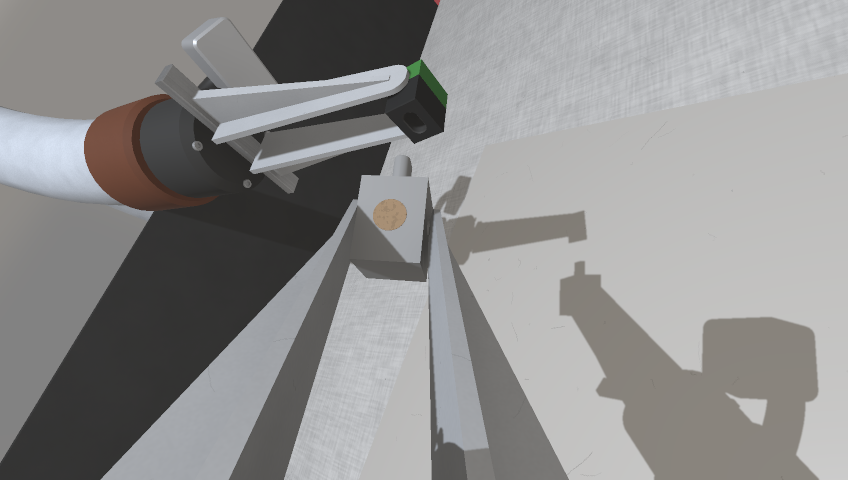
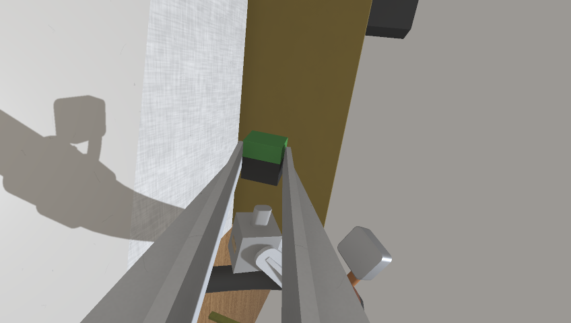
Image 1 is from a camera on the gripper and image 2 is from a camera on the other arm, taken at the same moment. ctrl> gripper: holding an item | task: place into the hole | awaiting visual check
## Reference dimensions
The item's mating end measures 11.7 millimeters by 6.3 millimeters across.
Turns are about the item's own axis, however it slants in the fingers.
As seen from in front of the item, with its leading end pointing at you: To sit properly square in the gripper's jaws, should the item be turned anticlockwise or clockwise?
Anticlockwise
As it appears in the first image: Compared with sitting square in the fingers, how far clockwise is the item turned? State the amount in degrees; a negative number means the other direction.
-11
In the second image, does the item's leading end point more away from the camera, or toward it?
Toward
